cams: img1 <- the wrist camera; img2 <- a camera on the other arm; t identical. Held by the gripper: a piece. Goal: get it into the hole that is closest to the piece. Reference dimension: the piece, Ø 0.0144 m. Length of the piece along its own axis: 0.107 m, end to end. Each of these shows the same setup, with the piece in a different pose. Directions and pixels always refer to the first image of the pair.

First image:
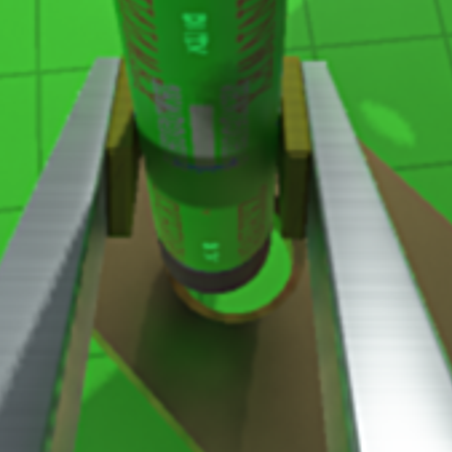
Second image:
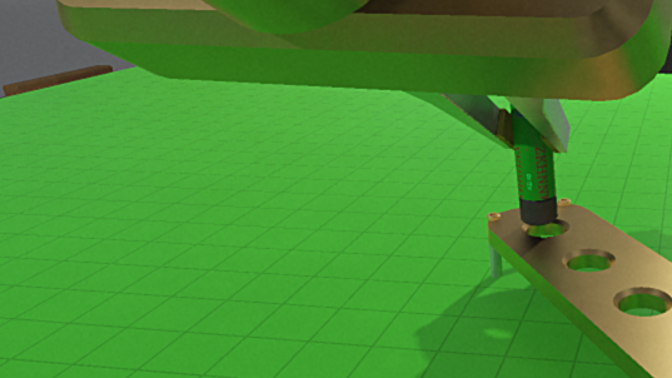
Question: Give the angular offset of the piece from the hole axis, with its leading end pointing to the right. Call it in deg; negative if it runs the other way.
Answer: +2
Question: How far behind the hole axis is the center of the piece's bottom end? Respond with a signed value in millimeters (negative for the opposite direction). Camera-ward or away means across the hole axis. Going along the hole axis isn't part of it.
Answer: 0

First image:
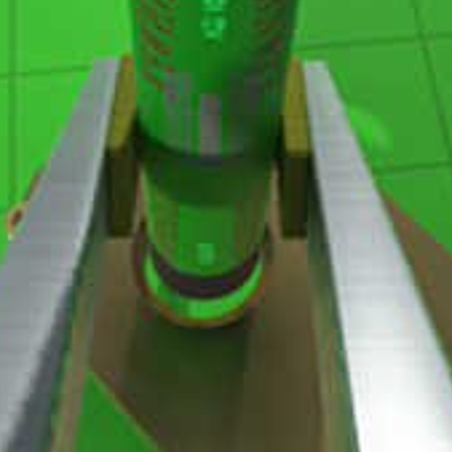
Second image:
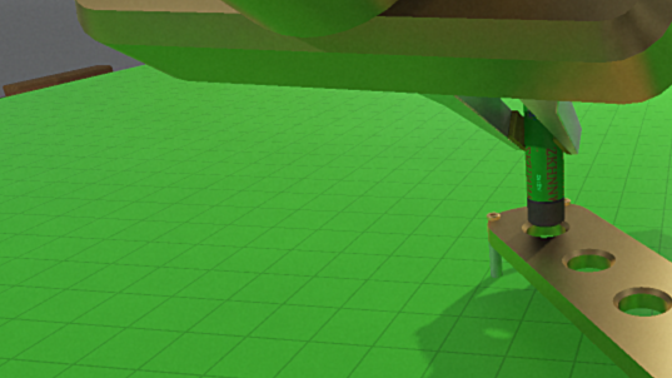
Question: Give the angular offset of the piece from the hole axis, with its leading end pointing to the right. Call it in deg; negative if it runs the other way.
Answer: 0

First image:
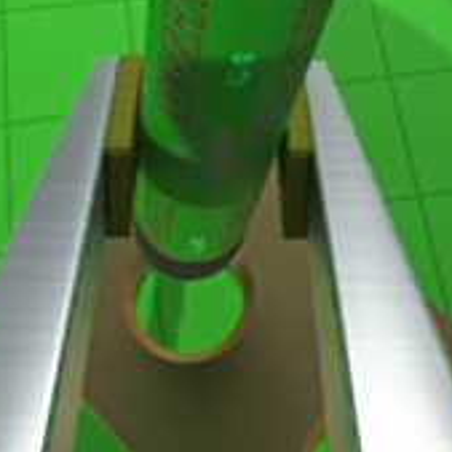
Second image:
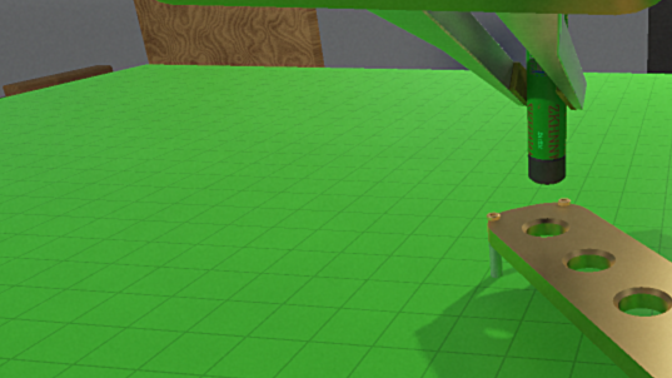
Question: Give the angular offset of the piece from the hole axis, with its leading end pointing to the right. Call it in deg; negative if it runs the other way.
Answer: -3
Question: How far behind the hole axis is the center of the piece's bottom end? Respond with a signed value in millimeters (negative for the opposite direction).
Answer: +3

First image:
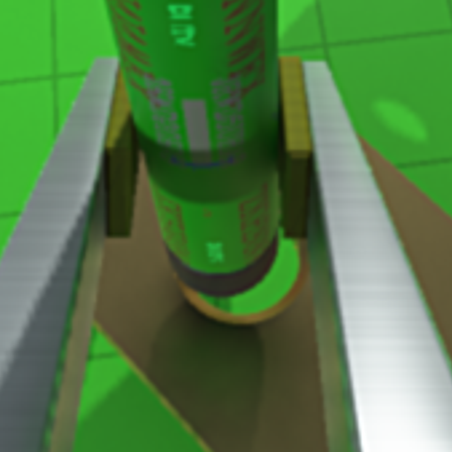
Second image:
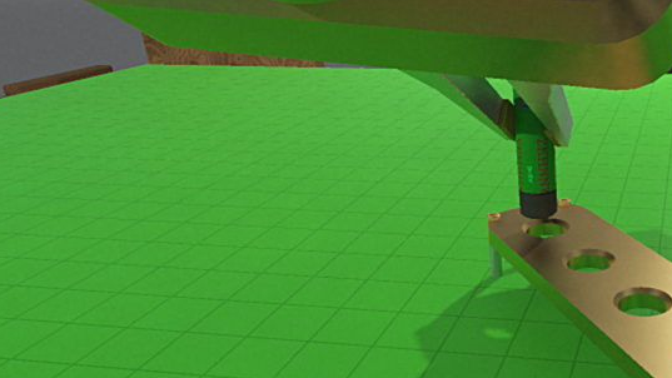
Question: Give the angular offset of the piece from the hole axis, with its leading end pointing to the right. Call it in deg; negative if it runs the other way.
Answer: +1
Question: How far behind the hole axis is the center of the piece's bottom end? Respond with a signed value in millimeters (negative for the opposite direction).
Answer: -1
